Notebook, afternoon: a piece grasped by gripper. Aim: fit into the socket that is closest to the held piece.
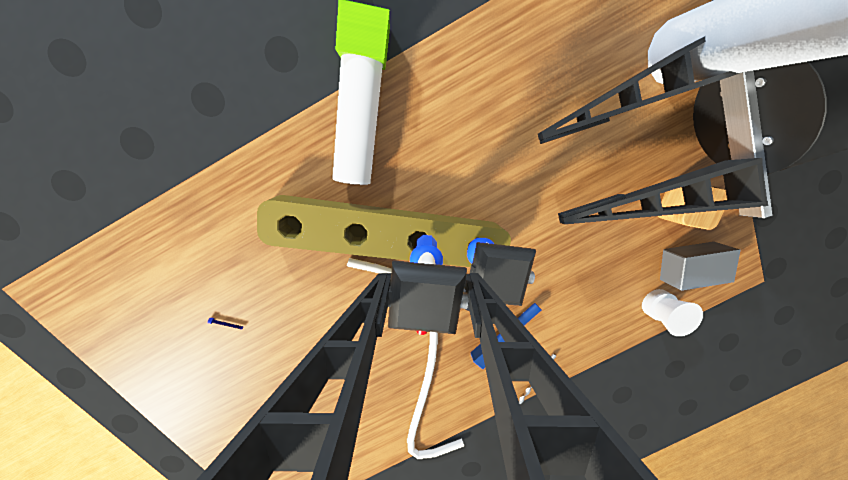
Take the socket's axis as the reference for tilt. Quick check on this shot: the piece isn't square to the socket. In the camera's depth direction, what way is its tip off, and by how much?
Toward the camera, 4°
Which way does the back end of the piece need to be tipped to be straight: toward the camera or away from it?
The back end needs to be tipped toward the camera.
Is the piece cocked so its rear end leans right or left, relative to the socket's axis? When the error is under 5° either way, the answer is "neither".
Left
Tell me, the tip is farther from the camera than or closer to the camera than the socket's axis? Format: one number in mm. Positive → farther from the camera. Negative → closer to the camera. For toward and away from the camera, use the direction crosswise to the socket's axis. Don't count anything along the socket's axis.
-0.1
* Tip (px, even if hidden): (426, 243)
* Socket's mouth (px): (419, 241)
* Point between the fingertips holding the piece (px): (428, 279)
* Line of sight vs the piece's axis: 23°
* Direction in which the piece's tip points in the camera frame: [0.01, -0.38, 0.92]
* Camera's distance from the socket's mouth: 21.9 cm
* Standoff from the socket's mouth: 8.9 mm
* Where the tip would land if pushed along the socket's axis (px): (425, 239)
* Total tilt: 8°
